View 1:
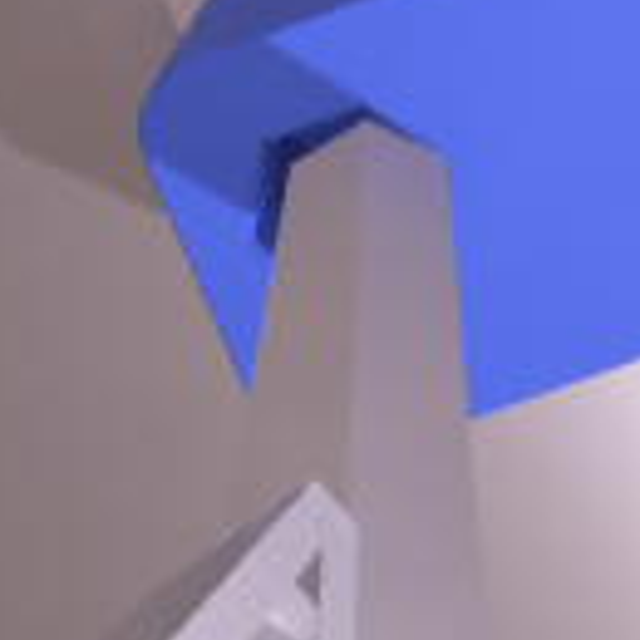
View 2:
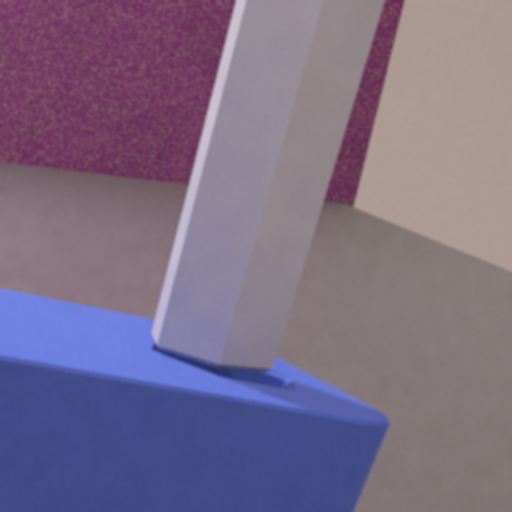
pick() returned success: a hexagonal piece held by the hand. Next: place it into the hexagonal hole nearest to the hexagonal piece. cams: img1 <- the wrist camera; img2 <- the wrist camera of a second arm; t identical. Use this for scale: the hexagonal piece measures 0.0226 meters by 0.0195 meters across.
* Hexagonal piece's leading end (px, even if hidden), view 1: (370, 201)
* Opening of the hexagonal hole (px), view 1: (346, 207)
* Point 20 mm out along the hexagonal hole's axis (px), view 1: (333, 280)
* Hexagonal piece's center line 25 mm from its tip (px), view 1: (366, 292)
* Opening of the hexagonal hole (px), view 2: (223, 363)
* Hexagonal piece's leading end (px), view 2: (208, 354)
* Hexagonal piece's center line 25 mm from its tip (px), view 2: (250, 205)
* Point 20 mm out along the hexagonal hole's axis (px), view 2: (261, 248)
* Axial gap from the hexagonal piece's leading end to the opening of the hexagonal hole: 1 mm
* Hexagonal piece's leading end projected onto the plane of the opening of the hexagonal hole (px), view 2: (206, 360)
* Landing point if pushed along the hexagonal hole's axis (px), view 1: (370, 198)

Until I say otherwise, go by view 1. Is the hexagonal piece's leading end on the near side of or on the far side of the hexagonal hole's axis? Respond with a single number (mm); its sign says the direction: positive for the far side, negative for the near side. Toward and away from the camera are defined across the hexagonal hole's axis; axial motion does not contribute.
-2

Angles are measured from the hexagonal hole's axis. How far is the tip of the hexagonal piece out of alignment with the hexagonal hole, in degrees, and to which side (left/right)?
2 degrees, left

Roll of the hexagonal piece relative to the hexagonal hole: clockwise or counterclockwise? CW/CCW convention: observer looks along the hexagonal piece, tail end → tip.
Counterclockwise

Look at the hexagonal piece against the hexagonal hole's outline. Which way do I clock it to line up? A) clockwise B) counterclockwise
A

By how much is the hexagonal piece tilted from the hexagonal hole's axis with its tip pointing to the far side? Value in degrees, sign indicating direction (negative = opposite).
+1

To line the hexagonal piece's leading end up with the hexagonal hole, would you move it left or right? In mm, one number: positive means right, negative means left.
-3

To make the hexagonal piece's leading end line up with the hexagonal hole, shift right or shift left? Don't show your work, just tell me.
Left

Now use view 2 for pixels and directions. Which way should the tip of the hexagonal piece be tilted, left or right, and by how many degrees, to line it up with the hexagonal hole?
Left, 2 degrees

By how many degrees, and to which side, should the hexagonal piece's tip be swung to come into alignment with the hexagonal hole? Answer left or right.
2 degrees, left
